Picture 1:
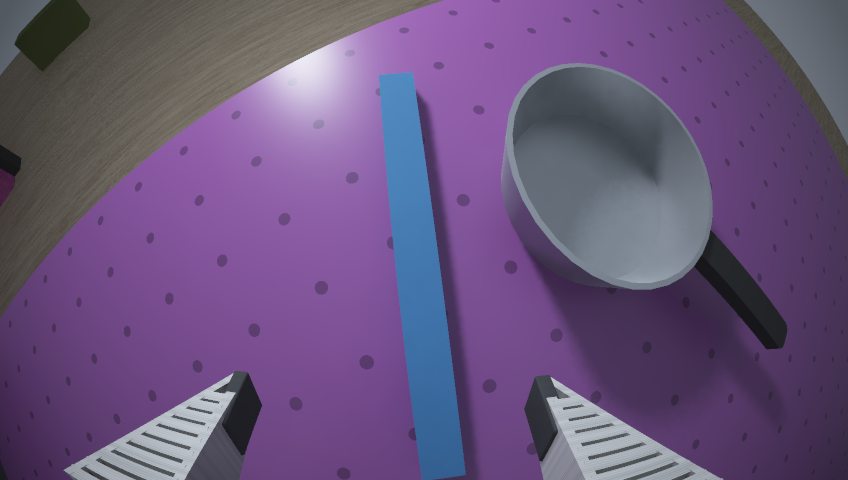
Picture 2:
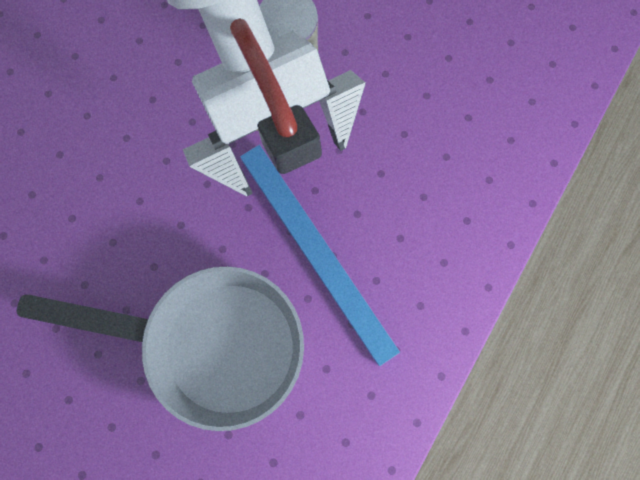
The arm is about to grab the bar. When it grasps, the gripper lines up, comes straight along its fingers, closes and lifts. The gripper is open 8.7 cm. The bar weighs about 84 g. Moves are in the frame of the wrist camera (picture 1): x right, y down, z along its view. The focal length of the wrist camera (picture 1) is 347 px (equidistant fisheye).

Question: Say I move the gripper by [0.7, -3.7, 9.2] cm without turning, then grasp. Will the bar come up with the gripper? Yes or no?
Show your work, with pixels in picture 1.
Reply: Open fingertips: [338, 259] and [494, 259]
Their height above the table: 1.5 cm
Way in: clear.
The fingers overlap it by 0.6 cm from their tips.
Width at the pads: 2.4 cm
Once gripped, the pads press on it about 10° from head-on.
Weight: about 84 g
Center of mass: [415, 255]
The pads can hold that.
Answer: Yes
